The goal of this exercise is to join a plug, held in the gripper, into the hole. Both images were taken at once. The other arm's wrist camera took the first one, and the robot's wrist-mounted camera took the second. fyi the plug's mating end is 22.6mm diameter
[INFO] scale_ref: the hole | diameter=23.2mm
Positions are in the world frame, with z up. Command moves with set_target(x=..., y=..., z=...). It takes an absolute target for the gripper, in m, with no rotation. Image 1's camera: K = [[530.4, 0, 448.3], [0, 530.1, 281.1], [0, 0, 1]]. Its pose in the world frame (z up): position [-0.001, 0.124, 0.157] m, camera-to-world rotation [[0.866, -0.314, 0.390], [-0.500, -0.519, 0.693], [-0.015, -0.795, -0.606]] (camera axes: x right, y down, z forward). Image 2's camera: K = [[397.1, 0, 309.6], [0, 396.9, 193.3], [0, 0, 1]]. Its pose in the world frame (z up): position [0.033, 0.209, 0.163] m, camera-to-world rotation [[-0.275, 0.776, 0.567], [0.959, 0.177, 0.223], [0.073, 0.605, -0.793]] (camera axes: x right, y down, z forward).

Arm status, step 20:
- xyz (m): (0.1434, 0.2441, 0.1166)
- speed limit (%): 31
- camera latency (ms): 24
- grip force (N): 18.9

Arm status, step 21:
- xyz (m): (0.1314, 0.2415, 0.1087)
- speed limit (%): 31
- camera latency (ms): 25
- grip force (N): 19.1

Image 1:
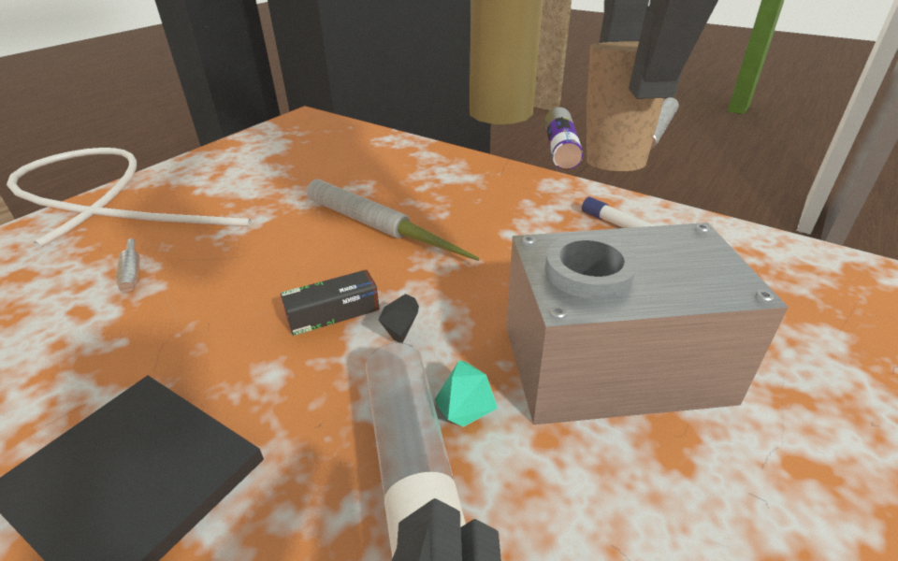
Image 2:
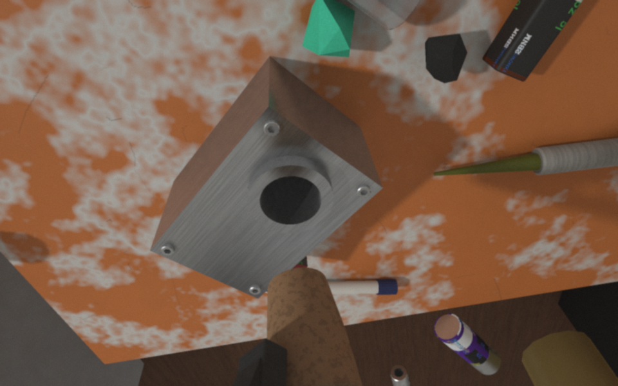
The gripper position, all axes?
(0.1314, 0.2415, 0.1087)

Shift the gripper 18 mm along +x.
set_target(x=0.1494, y=0.2415, z=0.1087)
